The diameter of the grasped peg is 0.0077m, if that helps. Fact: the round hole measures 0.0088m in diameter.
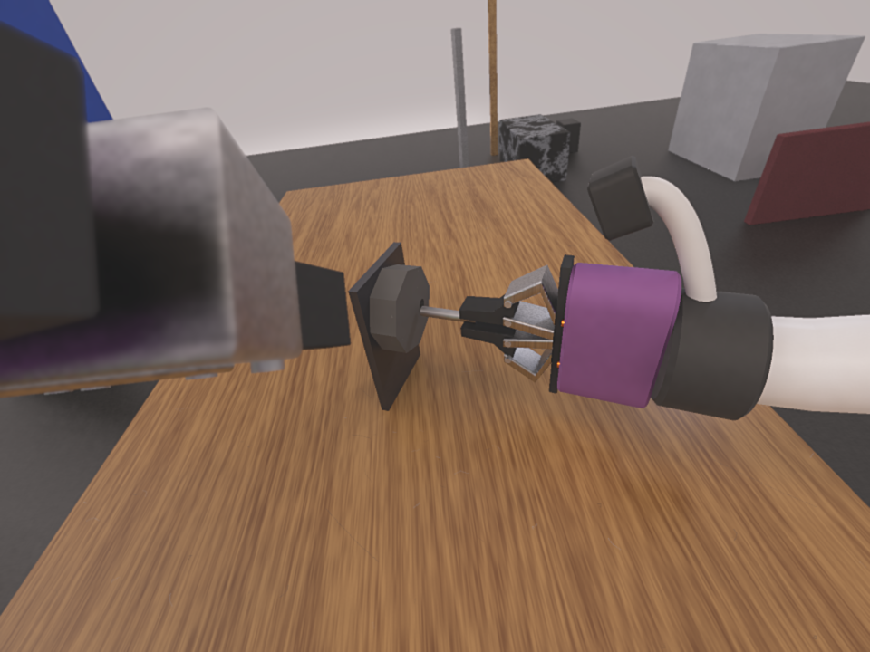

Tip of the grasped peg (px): [422, 310]
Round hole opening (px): [421, 304]
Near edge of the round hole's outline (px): [419, 304]
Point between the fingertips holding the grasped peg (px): [464, 316]
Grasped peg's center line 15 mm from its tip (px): [441, 313]
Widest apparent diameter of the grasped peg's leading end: 10 px
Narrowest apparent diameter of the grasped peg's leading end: 4 px
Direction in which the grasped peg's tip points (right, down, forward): [-0.93, -0.14, 0.33]
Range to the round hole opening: 30.3 cm
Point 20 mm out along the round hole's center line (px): [446, 307]
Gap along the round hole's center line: 3.3 mm
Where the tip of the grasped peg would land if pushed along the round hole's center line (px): [418, 310]
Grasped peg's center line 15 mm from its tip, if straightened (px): [441, 313]
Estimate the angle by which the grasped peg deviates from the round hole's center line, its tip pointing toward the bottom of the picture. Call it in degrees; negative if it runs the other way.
-0.8
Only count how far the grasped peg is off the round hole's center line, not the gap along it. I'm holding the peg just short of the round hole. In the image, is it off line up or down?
down
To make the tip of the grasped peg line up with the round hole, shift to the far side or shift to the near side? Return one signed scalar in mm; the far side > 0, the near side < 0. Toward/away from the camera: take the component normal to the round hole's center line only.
5.9
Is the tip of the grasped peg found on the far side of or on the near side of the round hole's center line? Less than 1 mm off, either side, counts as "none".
Near side
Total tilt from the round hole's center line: 1.0 deg
